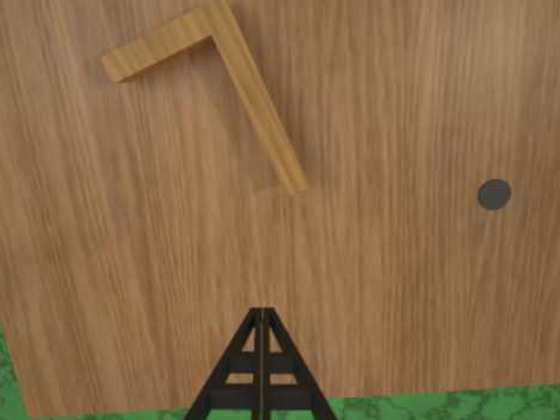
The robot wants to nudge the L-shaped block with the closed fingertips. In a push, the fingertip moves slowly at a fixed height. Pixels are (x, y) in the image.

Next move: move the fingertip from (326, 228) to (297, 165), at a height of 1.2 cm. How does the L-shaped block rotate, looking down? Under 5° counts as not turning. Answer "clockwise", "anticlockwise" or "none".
none
